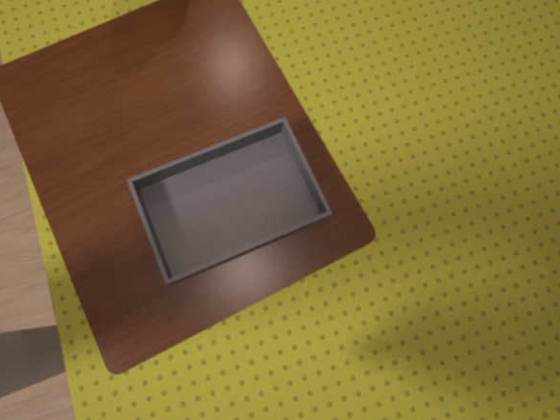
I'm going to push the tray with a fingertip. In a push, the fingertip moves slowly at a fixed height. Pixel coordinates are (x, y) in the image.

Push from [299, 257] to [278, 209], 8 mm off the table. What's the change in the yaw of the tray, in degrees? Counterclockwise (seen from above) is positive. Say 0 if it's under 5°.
16

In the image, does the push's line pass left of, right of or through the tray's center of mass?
Right of it

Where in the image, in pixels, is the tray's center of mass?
[229, 201]

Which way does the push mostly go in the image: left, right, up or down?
up
